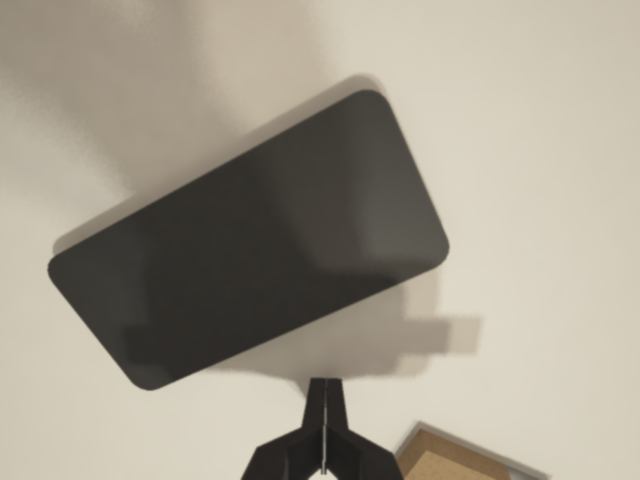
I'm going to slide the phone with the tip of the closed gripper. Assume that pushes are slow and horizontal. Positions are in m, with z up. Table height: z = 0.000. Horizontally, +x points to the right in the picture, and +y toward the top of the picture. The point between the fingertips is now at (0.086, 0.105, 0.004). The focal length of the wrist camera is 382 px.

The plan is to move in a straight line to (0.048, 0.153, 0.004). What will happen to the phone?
It slides, and turns clockwise by about 20° (seen from above).

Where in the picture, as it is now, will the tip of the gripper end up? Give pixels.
(231, 295)

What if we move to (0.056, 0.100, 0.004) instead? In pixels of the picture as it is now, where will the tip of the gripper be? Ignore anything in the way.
(257, 404)
